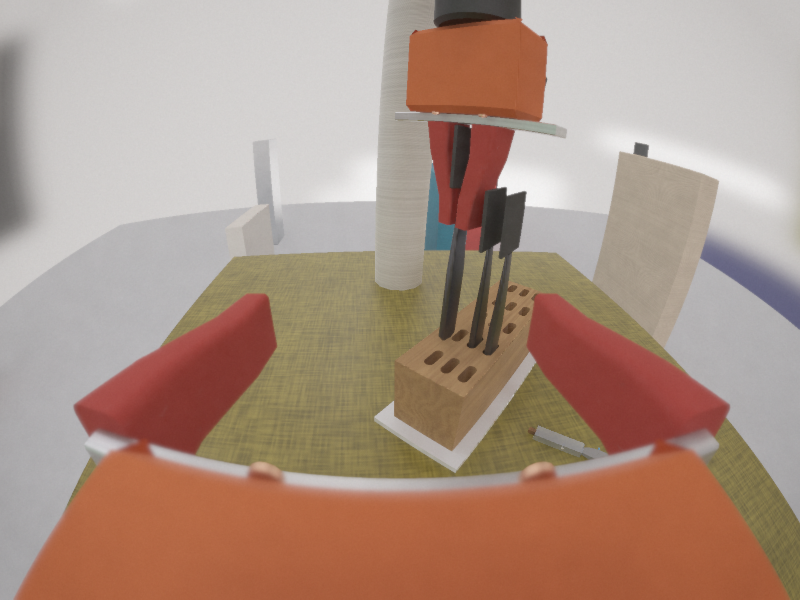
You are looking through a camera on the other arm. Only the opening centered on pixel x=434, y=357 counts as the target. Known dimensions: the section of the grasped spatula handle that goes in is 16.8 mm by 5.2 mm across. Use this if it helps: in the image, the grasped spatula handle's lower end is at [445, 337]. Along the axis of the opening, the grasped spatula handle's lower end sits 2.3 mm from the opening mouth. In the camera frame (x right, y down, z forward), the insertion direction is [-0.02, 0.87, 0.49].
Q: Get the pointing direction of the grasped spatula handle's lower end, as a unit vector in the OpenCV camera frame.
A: [-0.06, 0.90, 0.43]

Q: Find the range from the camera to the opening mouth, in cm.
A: 23.8 cm

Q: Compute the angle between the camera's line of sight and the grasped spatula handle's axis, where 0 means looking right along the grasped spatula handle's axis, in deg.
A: 59°

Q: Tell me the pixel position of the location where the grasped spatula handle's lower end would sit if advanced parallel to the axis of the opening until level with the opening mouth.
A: [445, 340]

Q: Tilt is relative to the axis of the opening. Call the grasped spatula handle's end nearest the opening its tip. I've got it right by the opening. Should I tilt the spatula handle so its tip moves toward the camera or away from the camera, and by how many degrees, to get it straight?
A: Tip away from the camera, 4°

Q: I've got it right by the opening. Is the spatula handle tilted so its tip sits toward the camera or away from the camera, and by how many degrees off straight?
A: Tip toward the camera, 4°

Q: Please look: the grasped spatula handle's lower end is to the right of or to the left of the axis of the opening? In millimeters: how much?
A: Right, 7 mm

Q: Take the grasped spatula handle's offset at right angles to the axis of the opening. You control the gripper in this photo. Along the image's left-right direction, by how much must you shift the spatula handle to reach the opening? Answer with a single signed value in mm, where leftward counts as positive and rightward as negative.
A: +7 mm

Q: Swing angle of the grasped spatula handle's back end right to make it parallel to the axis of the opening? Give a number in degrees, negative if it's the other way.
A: -1

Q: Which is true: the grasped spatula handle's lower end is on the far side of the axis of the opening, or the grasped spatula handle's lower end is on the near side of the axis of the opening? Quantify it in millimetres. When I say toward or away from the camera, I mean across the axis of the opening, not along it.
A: Far side, 23 mm

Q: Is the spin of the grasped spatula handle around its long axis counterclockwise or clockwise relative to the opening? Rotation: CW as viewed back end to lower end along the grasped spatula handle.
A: Clockwise

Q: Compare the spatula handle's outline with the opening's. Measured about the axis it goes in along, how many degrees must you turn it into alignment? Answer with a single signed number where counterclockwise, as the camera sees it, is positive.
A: +6 degrees
